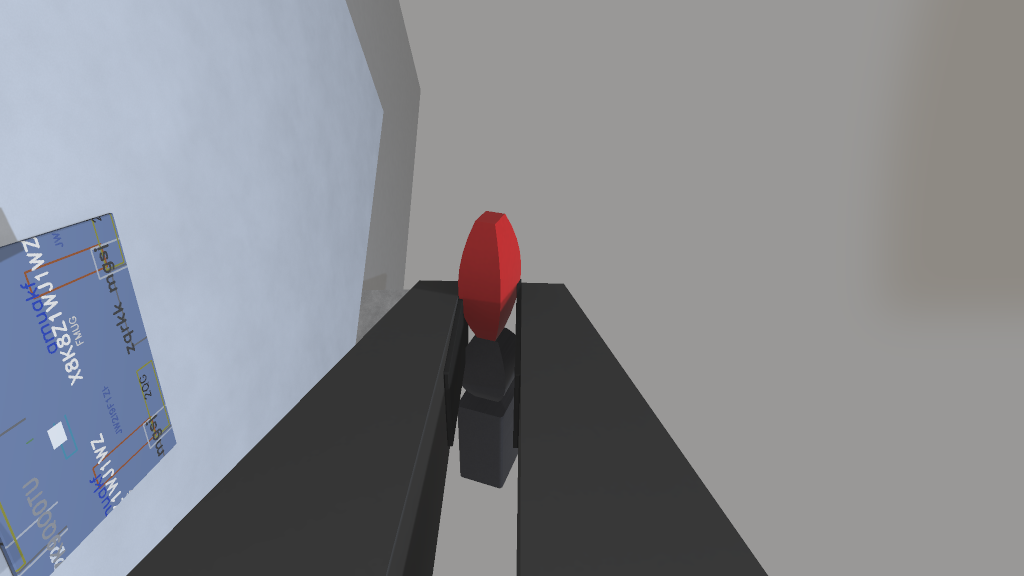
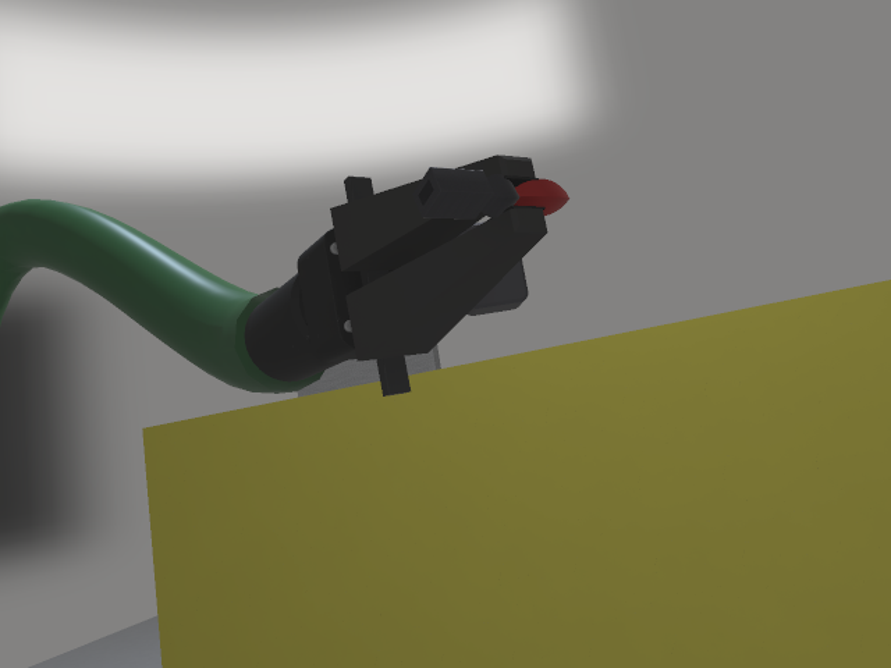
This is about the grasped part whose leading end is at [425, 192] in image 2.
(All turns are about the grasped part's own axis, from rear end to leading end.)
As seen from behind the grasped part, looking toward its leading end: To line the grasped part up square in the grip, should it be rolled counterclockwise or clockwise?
counterclockwise

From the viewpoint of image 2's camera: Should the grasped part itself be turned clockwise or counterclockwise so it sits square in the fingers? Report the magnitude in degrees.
clockwise, 19 degrees

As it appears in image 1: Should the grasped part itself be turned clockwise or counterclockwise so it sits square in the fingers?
counterclockwise
